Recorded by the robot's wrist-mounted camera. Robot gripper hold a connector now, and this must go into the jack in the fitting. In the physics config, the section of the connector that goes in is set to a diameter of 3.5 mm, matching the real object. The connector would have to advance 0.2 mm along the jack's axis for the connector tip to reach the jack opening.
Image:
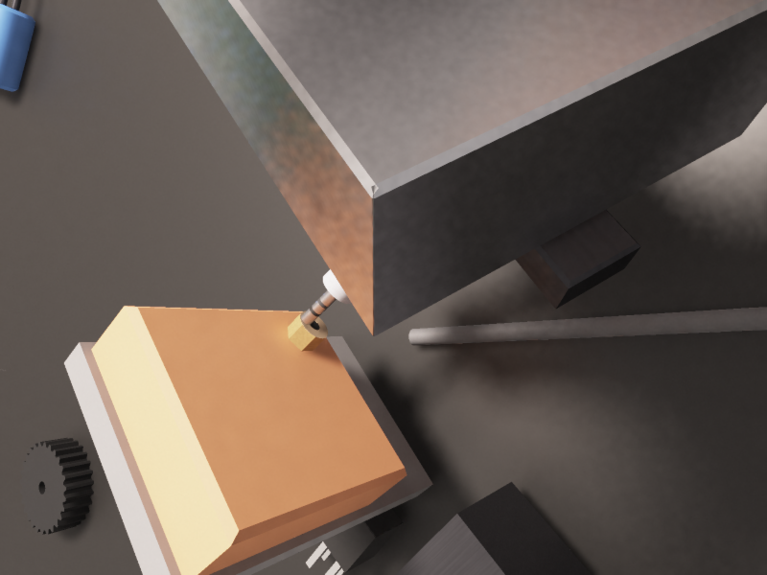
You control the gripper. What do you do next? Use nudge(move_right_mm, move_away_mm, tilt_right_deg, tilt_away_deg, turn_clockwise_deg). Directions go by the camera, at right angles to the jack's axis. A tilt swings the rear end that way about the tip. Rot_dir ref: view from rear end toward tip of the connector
nudge(2.5, 2.4, -1, -2, 0)
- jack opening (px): [314, 324]
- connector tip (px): [304, 321]
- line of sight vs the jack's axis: 60 deg
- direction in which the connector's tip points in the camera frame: [-0.68, 0.64, 0.36]
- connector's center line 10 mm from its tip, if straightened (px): [327, 298]
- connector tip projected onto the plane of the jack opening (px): [304, 321]
